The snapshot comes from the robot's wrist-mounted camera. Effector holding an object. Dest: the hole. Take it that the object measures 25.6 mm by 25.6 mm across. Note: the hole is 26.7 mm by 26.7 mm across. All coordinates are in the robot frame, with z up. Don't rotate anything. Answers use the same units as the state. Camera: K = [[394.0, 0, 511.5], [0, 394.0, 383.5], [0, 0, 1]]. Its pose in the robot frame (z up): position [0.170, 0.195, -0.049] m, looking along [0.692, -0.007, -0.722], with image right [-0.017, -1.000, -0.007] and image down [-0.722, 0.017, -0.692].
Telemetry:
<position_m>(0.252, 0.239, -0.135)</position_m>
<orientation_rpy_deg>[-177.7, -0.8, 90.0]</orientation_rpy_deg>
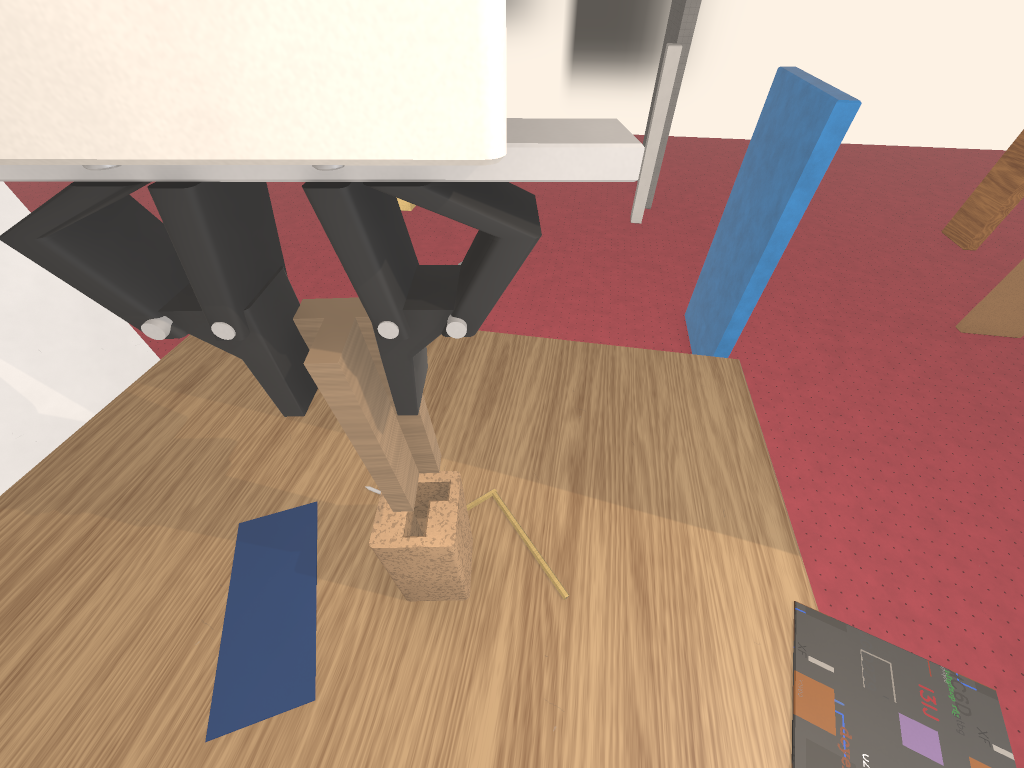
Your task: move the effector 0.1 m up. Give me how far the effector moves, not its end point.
(0.000, 0.000, 0.100)
